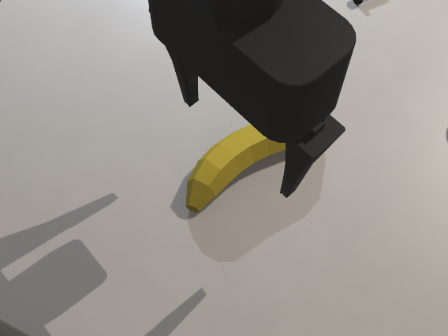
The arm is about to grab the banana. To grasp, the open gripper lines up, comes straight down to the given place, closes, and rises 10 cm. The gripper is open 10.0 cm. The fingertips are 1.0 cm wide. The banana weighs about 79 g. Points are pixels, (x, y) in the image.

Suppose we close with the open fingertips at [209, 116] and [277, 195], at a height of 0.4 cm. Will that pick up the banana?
Yes.
